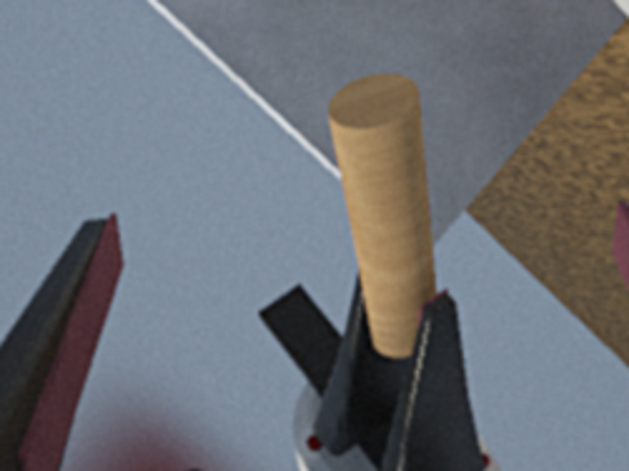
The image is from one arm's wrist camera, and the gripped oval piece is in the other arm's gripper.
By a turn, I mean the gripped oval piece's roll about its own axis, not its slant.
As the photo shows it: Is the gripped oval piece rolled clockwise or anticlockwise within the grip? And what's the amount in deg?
18° clockwise
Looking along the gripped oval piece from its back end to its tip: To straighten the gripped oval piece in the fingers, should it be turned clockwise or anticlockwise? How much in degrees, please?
18° clockwise
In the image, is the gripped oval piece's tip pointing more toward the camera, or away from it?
toward
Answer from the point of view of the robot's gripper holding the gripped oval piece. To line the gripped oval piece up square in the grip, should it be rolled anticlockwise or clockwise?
clockwise
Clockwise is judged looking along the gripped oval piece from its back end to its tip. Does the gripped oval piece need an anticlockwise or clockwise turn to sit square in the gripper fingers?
clockwise
